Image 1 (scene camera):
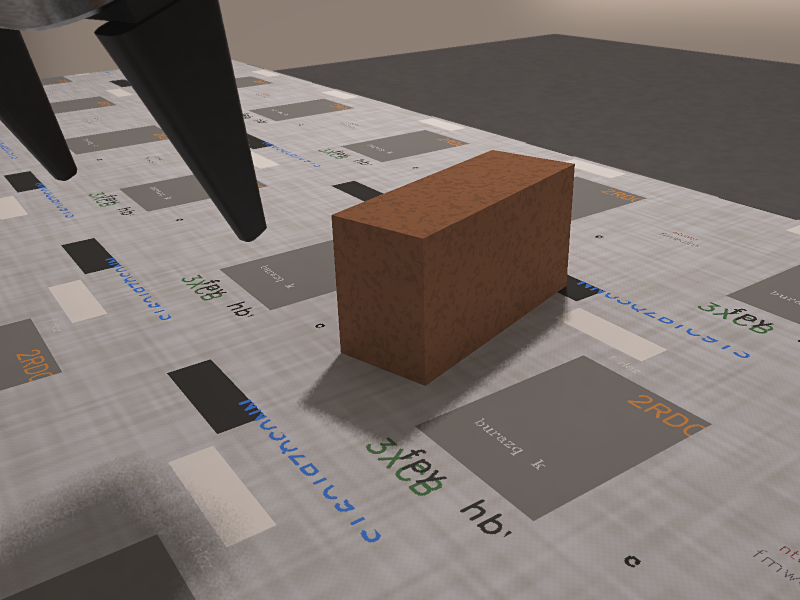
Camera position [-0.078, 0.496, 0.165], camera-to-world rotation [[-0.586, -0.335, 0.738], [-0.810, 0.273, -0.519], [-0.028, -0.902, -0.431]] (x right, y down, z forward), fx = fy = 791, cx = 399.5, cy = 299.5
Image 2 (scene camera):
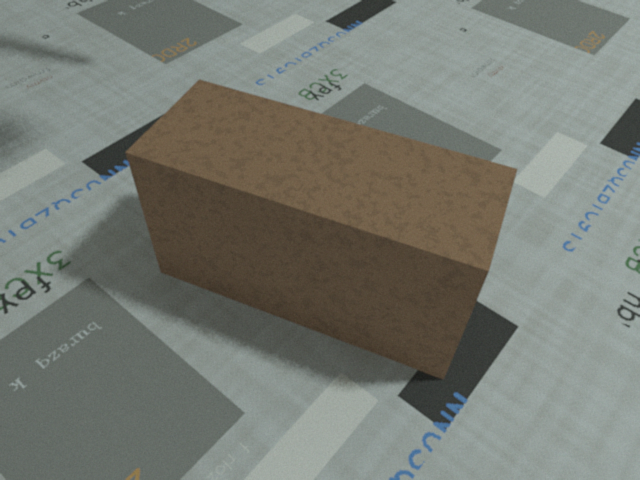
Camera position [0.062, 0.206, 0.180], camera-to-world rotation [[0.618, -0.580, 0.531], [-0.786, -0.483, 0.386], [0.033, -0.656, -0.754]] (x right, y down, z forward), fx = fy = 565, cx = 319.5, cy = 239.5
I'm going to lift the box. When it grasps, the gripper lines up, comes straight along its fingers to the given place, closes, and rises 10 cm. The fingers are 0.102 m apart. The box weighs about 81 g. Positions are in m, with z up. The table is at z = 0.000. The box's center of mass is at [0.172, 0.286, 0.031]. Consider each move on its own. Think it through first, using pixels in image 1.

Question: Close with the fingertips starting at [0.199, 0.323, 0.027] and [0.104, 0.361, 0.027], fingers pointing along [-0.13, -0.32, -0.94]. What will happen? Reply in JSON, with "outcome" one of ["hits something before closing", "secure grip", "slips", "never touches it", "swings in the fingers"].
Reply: Open fingertips: [360, 263] and [420, 378]
Their height above the table: 0.027 m
Way in: clear.
The fingers overlap it by 0.037 m from their tips.
They meet a corner or a slope.
That's too steep for friction to hold.
Answer: {"outcome": "slips"}

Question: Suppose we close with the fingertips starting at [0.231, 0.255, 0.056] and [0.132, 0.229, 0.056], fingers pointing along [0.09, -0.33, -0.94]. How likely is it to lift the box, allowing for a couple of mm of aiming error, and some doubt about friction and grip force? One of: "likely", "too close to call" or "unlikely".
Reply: Open fingertips: [435, 158] and [624, 194]
Their height above the table: 0.056 m
Way in: clear.
The fingers overlap it by 0.007 m from their tips.
Width at the pads: 0.044 m
Once gripped, the pads press on it head-on.
Weight: about 81 g
Center of mass: [462, 254]
The pads can hold that.
Answer: likely

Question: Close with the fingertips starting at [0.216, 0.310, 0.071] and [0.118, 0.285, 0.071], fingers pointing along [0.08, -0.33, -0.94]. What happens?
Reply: Open fingertips: [357, 154] and [559, 195]
Their height above the table: 0.071 m
Way in: clear.
Between the pads: nothing. They close 0.009 m short of it.
Answer: The fingers miss it, and close on air.

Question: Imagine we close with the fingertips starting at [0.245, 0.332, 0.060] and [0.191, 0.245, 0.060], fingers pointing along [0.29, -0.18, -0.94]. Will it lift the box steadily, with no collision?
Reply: Open fingertips: [286, 174] and [503, 165]
Their height above the table: 0.060 m
Way in: a finger hits the box at [512, 162].
Answer: No
